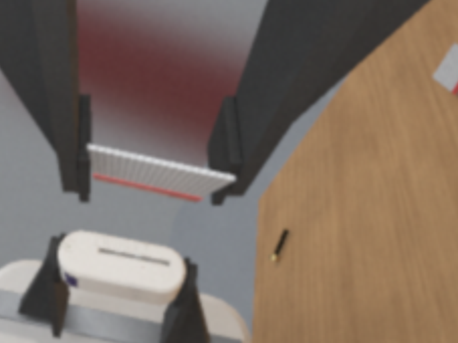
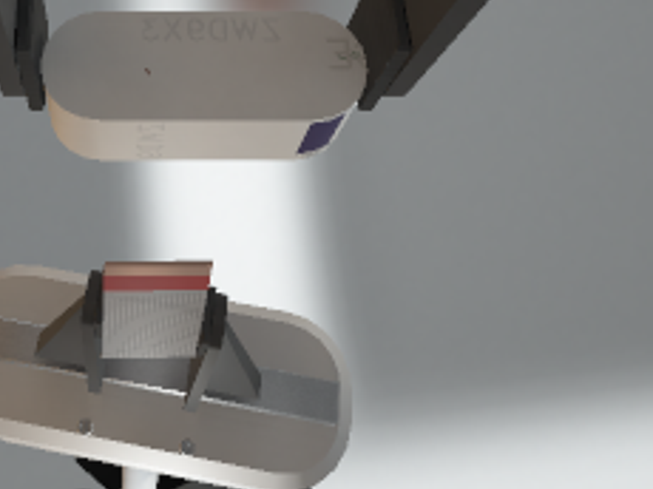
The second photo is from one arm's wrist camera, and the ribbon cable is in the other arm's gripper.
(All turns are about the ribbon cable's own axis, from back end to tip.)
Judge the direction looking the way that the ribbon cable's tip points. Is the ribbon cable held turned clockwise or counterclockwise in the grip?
Clockwise

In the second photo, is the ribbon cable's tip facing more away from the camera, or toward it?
Toward

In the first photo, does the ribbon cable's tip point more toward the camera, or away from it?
Away
